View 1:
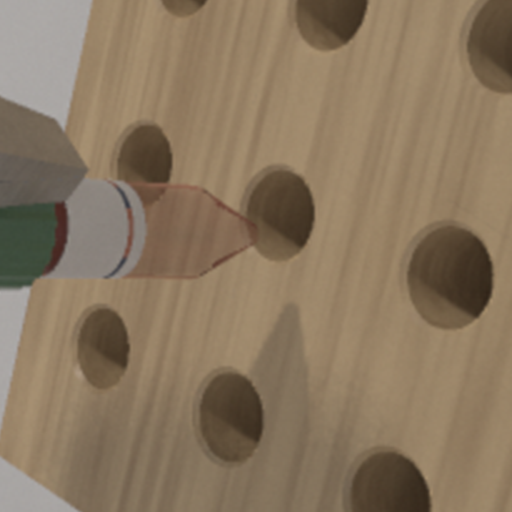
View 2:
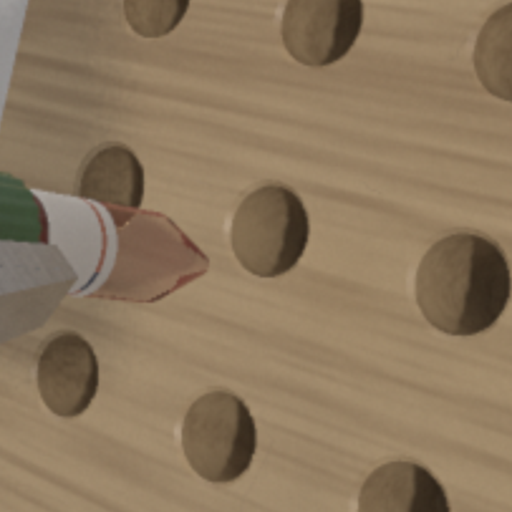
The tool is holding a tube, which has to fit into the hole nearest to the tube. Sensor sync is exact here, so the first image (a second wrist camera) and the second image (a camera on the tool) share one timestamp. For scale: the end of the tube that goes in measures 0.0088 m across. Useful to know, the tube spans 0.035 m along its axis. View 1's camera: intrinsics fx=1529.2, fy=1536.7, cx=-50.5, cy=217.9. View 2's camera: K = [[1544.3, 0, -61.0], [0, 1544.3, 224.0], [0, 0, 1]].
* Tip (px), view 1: (250,234)
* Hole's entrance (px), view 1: (275,215)
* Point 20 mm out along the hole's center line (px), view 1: (126,202)
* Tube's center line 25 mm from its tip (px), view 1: (43,227)
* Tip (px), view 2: (200,264)
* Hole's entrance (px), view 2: (265,231)
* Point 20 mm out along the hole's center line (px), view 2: (138,210)
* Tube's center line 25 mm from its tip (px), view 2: (18,238)
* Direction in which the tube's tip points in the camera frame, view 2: [0.75, 0.11, 0.66]
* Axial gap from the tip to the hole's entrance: 7.5 mm
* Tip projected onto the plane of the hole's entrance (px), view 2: (245,270)
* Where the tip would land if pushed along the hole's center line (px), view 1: (304,238)
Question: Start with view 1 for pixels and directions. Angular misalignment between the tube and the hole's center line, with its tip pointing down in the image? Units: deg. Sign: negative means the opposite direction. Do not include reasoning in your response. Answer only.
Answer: -2
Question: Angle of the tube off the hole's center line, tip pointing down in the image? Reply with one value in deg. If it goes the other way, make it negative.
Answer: -2
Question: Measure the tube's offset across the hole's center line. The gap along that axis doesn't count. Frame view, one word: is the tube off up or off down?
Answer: down
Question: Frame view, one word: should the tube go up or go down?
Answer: up
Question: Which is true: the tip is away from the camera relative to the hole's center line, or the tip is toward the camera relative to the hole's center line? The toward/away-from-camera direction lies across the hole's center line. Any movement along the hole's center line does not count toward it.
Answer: Toward
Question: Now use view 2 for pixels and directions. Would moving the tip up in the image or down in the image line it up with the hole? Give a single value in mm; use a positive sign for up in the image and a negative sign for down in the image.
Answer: 4.2
